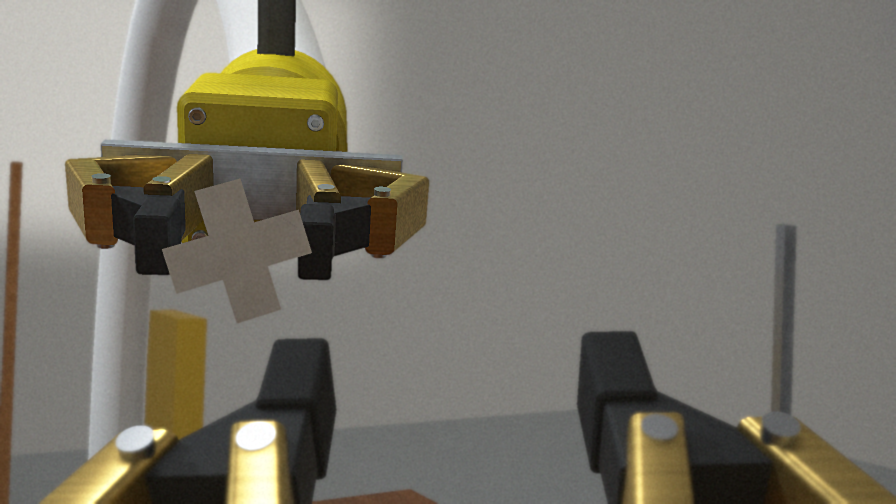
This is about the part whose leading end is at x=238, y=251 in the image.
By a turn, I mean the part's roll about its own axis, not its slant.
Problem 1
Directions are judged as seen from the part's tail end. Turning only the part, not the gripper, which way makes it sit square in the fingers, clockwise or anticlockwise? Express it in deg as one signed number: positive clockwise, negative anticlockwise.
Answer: -19
